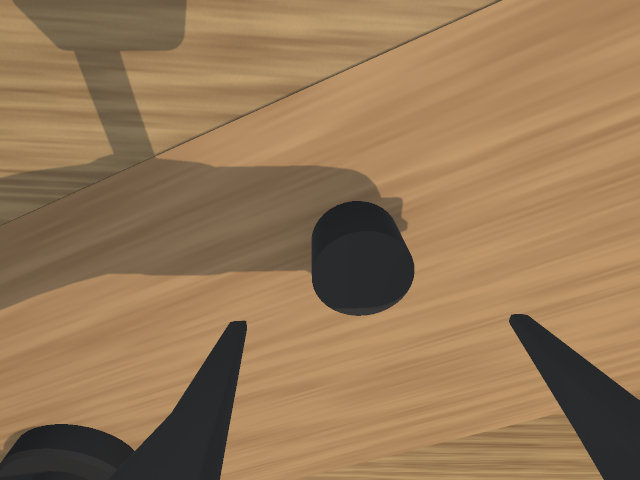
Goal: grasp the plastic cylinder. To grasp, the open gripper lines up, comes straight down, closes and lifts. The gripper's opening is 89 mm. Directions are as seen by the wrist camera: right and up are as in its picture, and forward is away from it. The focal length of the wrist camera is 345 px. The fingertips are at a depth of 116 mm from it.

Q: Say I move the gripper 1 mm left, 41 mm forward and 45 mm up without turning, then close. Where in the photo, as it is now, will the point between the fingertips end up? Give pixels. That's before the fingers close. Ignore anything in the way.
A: [362, 201]

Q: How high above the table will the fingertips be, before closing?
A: 8 mm

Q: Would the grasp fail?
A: Yes
